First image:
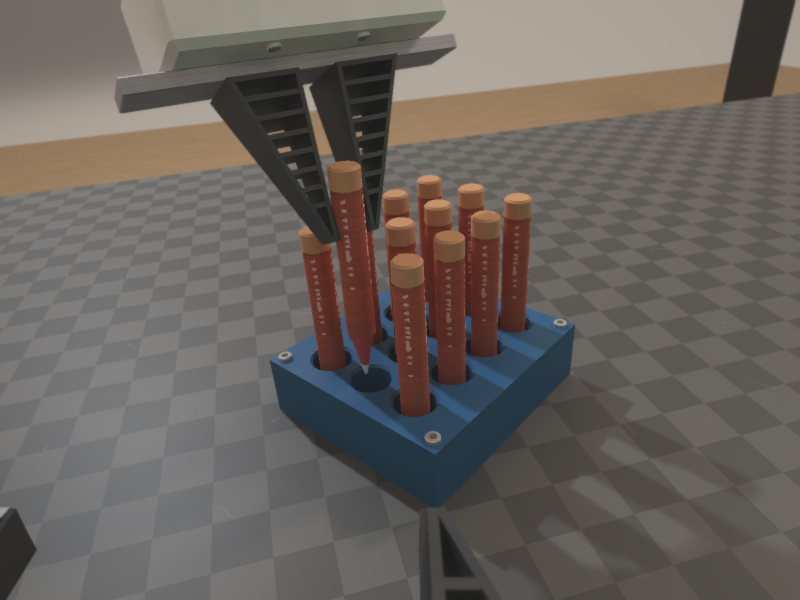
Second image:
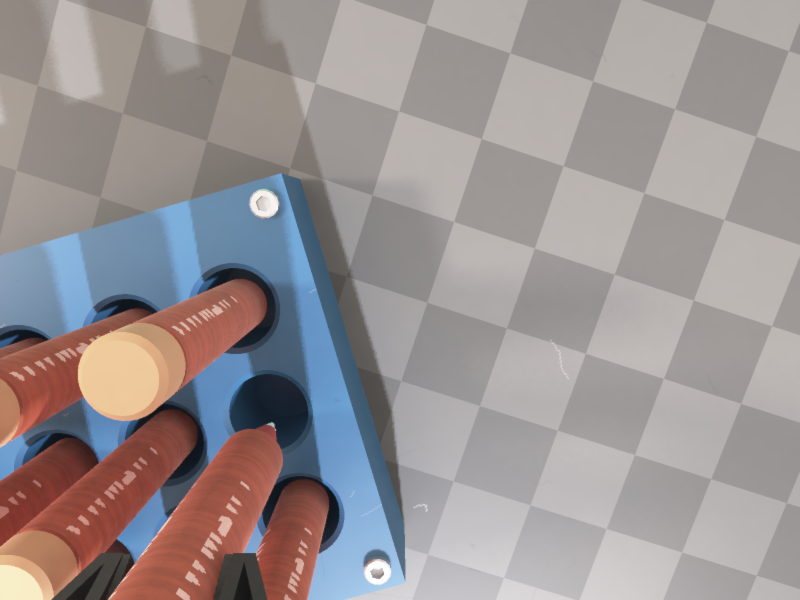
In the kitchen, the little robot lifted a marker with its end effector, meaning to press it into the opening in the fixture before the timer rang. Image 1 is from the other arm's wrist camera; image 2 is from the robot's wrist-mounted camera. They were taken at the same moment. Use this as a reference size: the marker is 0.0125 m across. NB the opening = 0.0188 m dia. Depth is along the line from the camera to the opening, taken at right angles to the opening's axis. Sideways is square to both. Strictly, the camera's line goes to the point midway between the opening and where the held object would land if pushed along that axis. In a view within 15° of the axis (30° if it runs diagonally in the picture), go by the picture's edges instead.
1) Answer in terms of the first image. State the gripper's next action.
It's lined up and straight, so push it straight in.
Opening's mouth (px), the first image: [371, 377]
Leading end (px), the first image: [366, 372]
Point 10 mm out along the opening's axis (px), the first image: [369, 359]
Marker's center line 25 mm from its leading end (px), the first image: [361, 326]
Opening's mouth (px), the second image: [267, 414]
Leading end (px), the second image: [271, 425]
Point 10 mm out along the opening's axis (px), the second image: [259, 427]
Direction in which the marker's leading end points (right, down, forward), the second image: [0.00, -0.13, 0.99]
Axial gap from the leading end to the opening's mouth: 0.2 cm
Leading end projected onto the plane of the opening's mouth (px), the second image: [273, 422]
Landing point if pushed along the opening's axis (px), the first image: [366, 376]
